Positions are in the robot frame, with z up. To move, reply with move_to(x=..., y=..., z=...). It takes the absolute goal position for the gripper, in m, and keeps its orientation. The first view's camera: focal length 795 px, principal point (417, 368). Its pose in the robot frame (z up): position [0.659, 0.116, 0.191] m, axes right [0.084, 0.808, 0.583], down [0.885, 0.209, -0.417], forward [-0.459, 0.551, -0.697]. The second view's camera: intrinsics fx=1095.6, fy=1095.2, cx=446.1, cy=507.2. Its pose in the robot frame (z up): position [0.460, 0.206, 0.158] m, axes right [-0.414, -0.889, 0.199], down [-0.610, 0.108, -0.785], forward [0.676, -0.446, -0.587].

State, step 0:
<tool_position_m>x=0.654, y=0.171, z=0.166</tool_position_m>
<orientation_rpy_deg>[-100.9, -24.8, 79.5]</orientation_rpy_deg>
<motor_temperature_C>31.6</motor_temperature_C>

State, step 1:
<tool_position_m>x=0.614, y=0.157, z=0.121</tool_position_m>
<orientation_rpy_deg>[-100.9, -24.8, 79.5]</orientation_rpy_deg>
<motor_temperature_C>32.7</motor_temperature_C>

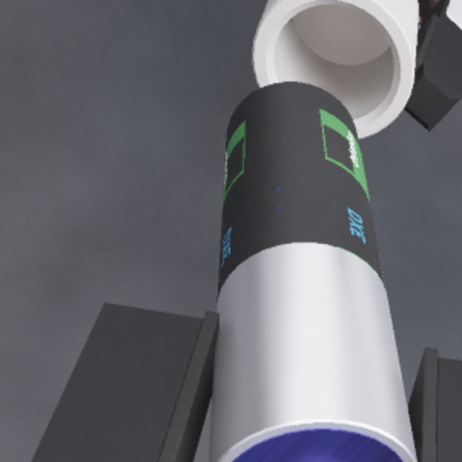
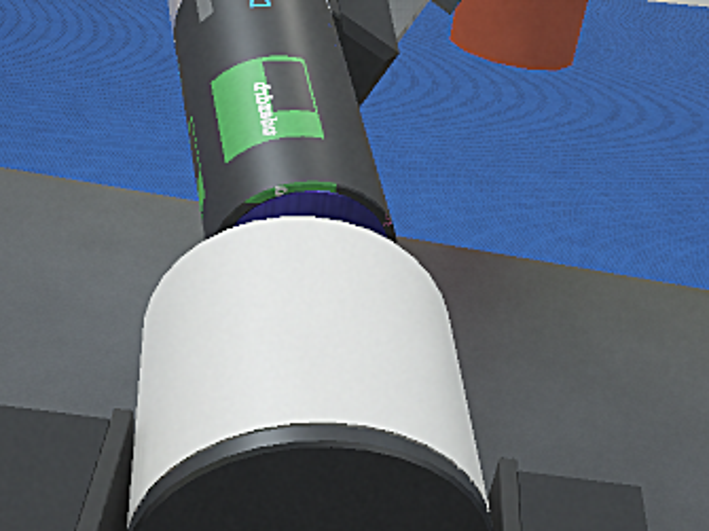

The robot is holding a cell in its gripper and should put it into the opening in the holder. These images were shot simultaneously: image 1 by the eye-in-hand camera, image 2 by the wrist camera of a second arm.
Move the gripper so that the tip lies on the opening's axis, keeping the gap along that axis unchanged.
move_to(x=0.614, y=0.159, z=0.126)
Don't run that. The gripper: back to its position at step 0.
move_to(x=0.654, y=0.171, z=0.166)
